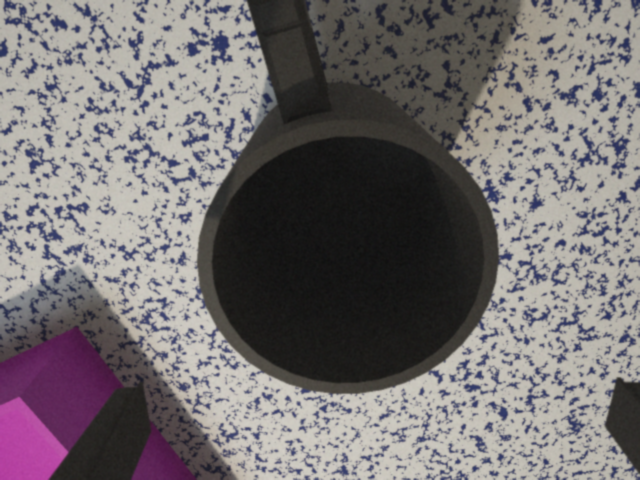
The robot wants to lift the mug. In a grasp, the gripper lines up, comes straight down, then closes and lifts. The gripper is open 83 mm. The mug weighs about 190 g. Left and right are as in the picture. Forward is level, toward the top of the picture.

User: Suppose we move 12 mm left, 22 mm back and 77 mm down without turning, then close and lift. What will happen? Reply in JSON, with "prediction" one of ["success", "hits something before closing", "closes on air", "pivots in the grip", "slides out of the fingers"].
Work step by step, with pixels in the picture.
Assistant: Open fingertips: [190, 305] and [438, 302]
Their height above the table: 44 mm
Way in: clear.
The fingers overlap it by 41 mm from their tips.
They meet a corner or a slope.
That's too steep for friction to hold.
Answer: {"prediction": "slides out of the fingers"}

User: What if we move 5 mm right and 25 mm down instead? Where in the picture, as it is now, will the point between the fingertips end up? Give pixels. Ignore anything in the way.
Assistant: [388, 330]

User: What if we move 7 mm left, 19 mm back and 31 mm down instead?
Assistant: [332, 381]
